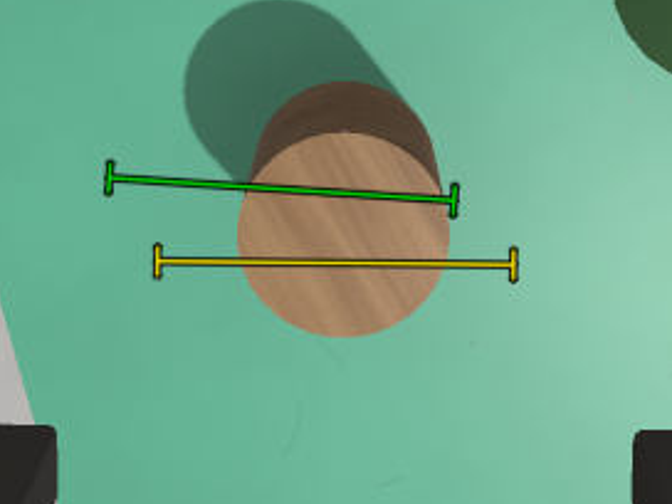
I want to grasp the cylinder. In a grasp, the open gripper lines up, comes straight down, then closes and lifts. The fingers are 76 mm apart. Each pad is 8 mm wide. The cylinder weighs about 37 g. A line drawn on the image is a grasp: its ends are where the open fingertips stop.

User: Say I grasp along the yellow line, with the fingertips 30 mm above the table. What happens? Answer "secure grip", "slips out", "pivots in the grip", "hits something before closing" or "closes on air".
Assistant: secure grip
